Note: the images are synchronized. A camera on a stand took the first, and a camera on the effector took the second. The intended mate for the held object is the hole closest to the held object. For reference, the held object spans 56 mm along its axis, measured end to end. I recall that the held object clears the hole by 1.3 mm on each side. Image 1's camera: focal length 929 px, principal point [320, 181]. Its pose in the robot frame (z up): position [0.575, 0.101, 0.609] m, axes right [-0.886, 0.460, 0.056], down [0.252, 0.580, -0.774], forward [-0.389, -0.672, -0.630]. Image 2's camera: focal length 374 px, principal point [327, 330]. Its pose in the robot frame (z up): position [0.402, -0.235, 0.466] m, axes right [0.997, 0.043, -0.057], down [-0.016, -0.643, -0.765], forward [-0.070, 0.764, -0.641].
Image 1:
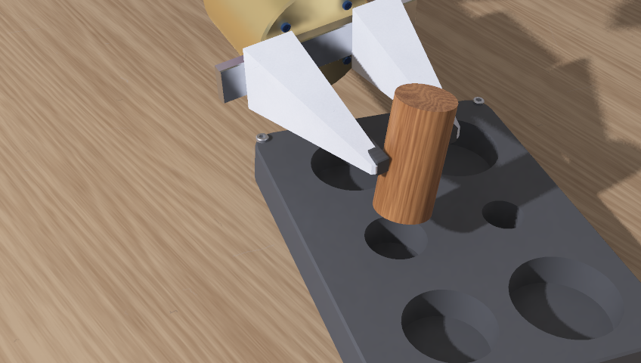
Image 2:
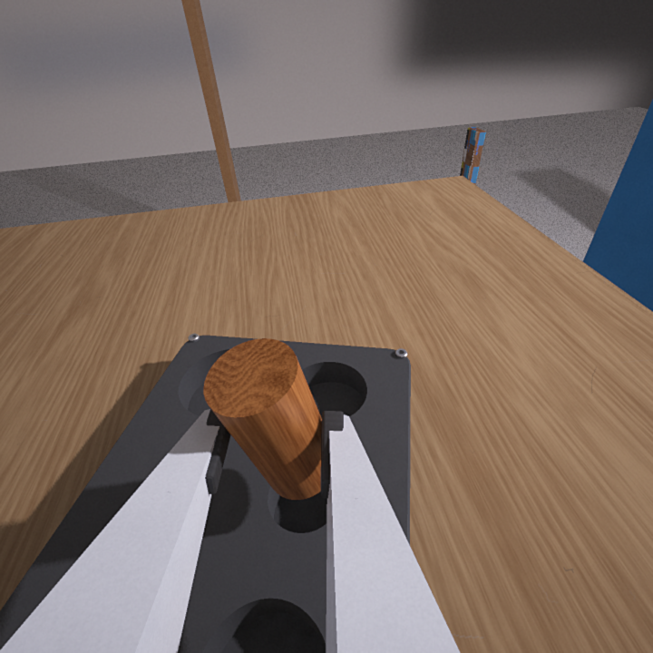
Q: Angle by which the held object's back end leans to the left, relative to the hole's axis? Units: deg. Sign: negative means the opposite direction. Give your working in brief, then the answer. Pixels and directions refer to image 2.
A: Leading end at [301, 463]
50 mm back along its center line: [257, 386]
If it were straight, that would be at [283, 372]
The difference has a component of 28.5 px to the left
At about 3.45 px/mm, that's 28.5 / 3.45 = 8.3 mm
Its back end leans asin(8.3 / 50) = 10° that way, so its leading end points to the right
Answer: +10

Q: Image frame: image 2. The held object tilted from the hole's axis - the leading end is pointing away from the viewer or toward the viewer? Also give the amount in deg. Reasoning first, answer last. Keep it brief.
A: Leading end at [301, 463]
50 mm back along its center line: [257, 386]
If it were straight, that would be at [283, 372]
The difference has a component of 6.5 px toward the viewer
At about 2.46 px/mm, that's 6.5 / 2.46 = 2.6 mm
Its back end leans asin(2.6 / 50) = 3° that way, so its leading end points away from the viewer
Answer: away, 3°

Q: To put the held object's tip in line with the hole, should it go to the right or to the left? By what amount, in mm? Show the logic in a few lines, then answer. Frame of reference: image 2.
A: Leading end at [301, 463], hole at [303, 495]
Gap along the axis ≈ 20.4 mm
Pushed straight in, it lands at [306, 489]
Its miss has a component of 3.2 px to the right
Scale that way ≈ 2.43 px/mm
Offset = 3.2 / 2.43 = 1.3 mm
Answer: left, 1.3 mm

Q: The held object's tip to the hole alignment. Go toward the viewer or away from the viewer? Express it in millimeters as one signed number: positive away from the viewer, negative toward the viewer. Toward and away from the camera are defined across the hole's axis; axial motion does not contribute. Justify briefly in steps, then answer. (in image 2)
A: Image 2: leading end at [301, 463], hole at [303, 495]
Image 1: leading end at [402, 207], hole at [396, 237]
Let g be the gap along the axis, d the offset away from image 2's camera, and s the offset to the right in image 2
s ≈ 1.3 mm
In image 2 it looks 11.2 mm out along the axis: 0.46 g + 0.89 d - 0.01 s = 11.2
In image 1 it looks 13.6 mm out along the axis: 0.74 g - 0.41 d - 0.53 s = 13.6
Solving: g = 20.4 mm, d = 2.0 mm
Answer: -2.0
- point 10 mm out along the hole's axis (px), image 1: [398, 221]
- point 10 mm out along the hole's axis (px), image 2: [301, 482]
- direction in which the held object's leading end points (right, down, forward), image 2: [0.20, 0.69, 0.69]
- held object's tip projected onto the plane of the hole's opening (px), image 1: [397, 240]
